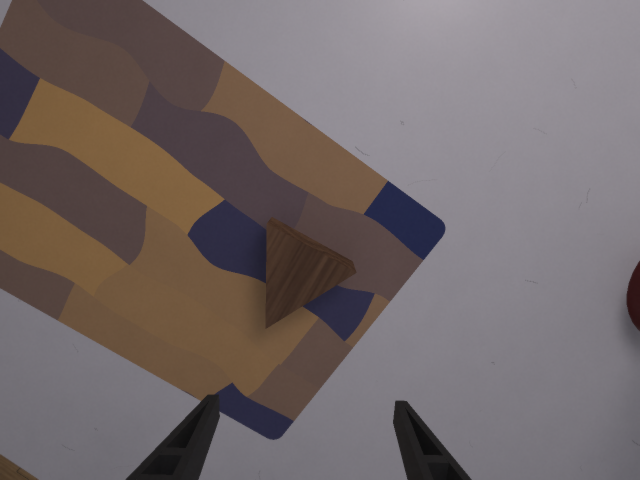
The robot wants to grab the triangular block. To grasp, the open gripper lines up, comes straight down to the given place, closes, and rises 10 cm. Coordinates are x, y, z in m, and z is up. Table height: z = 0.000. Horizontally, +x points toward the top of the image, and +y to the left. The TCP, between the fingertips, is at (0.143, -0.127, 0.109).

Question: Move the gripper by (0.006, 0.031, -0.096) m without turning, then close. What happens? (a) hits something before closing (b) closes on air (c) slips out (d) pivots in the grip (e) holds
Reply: a

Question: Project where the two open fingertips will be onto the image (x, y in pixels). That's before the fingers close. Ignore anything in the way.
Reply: (212, 290) and (313, 294)

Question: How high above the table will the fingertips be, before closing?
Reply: 0.013 m

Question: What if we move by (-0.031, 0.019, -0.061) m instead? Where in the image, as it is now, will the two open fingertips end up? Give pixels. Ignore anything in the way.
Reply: (219, 375) and (333, 379)

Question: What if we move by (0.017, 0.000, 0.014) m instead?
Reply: (203, 389) and (406, 396)

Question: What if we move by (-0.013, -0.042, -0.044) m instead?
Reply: (328, 366) and (455, 370)

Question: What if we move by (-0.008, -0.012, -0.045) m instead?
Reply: (268, 355) and (396, 359)

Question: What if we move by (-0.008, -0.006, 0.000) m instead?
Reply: (238, 423) and (409, 428)
